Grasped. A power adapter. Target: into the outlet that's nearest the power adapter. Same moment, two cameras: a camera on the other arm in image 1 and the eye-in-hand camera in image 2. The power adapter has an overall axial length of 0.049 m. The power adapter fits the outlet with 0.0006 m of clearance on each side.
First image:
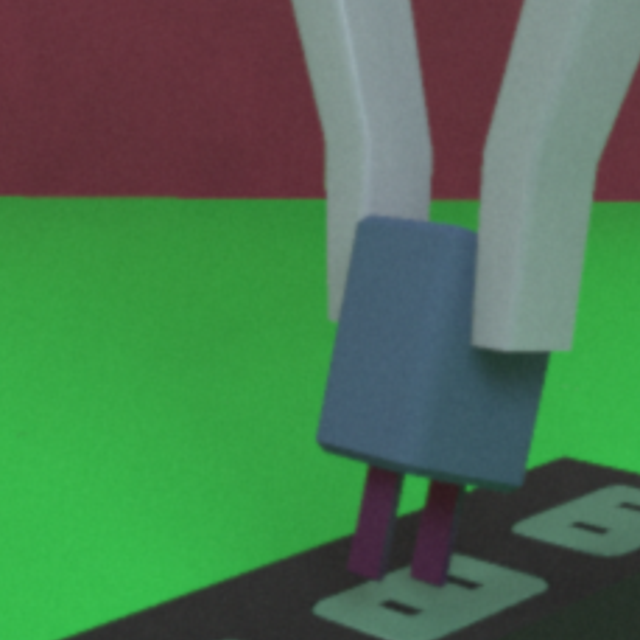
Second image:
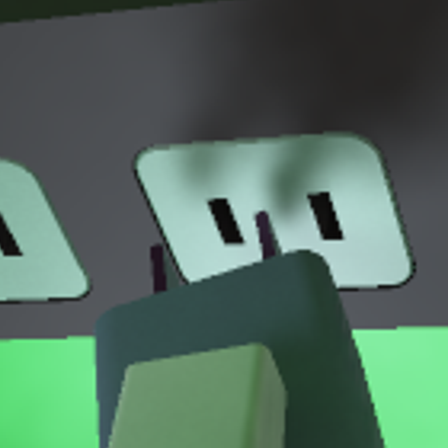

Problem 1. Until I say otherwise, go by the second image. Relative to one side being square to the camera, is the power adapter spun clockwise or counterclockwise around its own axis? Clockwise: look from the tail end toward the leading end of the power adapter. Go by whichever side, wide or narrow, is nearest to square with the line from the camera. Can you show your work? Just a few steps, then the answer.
Across its leading end, its midline runs from [158, 263] to [273, 227]
Square to the camera, that would run from [155, 255] to [275, 235]
So it's rolled about 10° counterclockwise
So: Counterclockwise
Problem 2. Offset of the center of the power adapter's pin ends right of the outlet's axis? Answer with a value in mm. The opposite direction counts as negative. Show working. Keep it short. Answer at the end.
Leading end at [215, 245], outlet at [275, 219]
Gap along the axis ≈ 4.3 mm
Pushed straight in, it lands at [224, 220]
Its miss has a component of 47.0 px left
Scale that way ≈ 8.36 px/mm
Offset = 47.0 / 8.36 = 5.6 mm
So: -5.6
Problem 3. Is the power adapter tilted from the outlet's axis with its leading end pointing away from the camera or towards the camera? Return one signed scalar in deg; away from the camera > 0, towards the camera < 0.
+11
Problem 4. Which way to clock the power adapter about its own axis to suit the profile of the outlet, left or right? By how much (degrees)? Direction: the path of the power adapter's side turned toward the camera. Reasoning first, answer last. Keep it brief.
Across its leading end, its midline runs from [158, 263] to [273, 227]
Matched to the outlet, that would run from [158, 263] to [273, 227]
So it's rolled about 0°
So: 0 degrees
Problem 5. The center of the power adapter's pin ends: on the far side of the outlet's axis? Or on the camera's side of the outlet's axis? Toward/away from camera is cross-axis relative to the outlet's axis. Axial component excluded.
Far side
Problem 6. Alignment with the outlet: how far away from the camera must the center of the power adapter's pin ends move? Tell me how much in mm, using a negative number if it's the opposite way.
-3.1
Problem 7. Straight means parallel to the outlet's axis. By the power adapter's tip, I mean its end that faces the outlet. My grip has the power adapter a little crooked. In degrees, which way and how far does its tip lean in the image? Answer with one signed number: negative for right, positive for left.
19°
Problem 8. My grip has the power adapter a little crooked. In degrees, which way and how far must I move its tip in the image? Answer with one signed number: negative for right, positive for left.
-19°
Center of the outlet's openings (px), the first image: [431, 594]
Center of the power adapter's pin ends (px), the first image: [396, 580]
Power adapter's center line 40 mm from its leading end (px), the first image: [452, 305]
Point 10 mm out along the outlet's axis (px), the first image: [426, 531]
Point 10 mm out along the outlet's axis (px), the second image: [255, 279]
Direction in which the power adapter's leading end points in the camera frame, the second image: [-0.19, -0.58, 0.79]
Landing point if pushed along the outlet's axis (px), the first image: [399, 607]
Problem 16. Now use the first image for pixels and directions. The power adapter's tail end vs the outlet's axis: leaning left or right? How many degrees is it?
Right, 17 degrees
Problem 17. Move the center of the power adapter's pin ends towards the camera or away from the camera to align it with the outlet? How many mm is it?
Away, 4.1 mm
